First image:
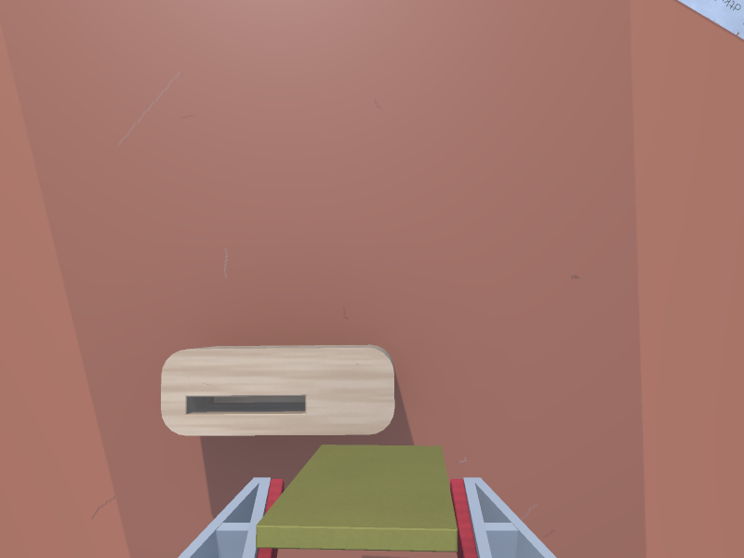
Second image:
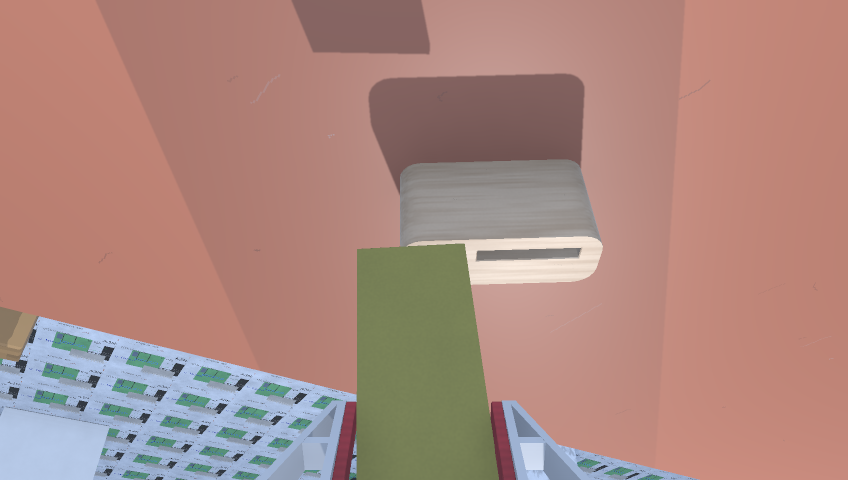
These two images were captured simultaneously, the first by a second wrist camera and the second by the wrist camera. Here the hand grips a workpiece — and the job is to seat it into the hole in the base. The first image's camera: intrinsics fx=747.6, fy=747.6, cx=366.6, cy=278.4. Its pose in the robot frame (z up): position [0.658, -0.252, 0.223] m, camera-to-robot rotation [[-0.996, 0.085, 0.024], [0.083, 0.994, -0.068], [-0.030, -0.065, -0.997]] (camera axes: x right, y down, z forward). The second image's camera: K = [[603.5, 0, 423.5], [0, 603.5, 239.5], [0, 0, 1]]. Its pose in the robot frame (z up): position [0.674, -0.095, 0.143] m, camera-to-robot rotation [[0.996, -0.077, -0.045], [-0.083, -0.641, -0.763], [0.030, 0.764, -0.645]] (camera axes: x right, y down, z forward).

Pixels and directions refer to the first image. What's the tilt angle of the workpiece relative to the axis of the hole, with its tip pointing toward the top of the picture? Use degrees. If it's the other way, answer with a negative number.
0

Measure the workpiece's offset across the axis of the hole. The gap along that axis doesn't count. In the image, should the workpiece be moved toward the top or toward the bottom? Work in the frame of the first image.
Top

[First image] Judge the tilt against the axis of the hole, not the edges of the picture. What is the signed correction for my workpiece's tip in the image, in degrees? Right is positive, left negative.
-2°

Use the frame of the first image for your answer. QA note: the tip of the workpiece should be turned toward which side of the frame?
Left
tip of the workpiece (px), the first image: [381, 451]
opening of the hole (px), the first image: [245, 405]
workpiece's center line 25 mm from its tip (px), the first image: [375, 471]
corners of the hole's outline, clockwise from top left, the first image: [186, 396], [305, 396], [305, 413], [186, 414]
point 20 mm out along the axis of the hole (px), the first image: [228, 414]
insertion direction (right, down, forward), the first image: [0.03, 0.07, 1.00]
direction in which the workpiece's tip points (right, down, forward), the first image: [0.07, 0.06, 1.00]
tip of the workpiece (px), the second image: [411, 249]
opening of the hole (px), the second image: [528, 254]
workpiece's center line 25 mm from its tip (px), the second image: [416, 327]
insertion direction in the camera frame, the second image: [-0.03, -0.76, 0.64]
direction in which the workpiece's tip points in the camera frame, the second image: [-0.07, -0.76, 0.65]
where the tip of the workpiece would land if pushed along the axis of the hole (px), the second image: [410, 233]
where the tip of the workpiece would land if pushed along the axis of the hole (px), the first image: [381, 448]
